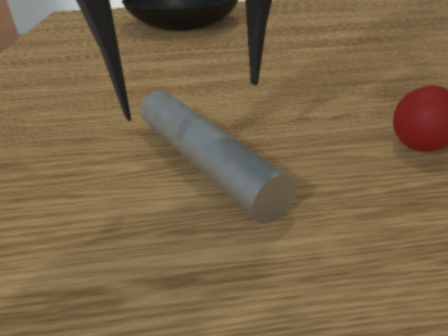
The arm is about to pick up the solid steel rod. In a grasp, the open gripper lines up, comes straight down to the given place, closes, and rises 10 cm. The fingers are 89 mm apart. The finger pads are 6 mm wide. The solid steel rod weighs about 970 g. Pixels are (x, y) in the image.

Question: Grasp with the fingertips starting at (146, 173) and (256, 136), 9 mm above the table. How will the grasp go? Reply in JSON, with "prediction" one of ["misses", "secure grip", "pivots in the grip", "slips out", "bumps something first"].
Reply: {"prediction": "secure grip"}
